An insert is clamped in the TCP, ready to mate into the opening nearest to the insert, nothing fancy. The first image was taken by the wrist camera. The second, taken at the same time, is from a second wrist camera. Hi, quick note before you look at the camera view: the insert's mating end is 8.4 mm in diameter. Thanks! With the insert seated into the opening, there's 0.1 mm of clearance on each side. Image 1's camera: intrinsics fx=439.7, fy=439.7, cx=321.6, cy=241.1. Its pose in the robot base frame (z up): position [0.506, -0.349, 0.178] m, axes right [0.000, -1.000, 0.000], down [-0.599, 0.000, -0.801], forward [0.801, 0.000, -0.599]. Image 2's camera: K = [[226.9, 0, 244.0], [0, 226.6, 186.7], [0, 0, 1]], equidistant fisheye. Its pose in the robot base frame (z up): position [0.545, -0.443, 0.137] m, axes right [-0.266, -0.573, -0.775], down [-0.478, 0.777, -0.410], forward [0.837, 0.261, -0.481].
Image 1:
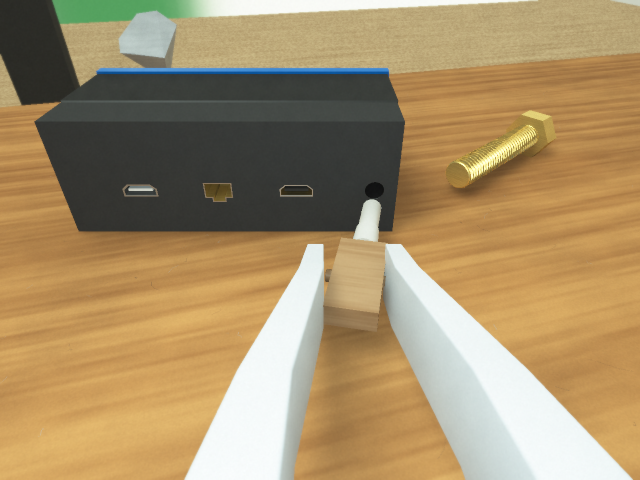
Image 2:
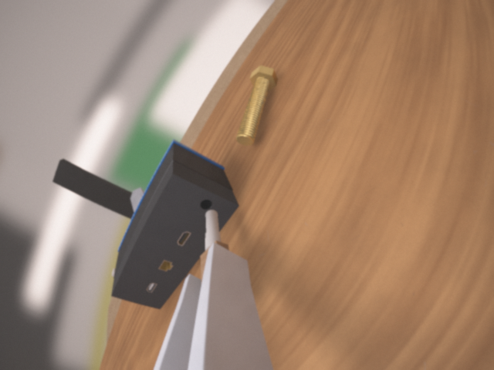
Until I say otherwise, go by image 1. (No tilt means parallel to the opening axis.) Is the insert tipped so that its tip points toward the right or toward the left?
Its tip points toward the right.

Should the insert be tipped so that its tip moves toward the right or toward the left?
Its tip should move toward the left.

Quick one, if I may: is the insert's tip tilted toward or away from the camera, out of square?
Away

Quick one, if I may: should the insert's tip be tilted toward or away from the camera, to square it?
Toward

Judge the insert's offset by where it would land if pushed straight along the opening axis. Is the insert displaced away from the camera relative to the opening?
Yes

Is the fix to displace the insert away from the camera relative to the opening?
No
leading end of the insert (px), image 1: [372, 206]
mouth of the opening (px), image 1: [374, 190]
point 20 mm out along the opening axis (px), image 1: [378, 214]
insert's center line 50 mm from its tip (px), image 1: [357, 277]
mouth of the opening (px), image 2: [206, 204]
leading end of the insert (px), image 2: [211, 214]
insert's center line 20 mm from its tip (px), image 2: [212, 235]
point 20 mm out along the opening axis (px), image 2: [210, 221]
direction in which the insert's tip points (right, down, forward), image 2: [-0.15, -0.62, 0.77]
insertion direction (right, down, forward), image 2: [-0.27, -0.48, 0.84]
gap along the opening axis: 7.3 mm
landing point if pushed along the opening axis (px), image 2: [210, 208]
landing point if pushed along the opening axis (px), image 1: [370, 198]

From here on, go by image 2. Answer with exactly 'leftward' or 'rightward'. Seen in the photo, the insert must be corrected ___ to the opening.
leftward

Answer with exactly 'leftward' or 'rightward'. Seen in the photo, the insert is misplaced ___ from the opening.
rightward
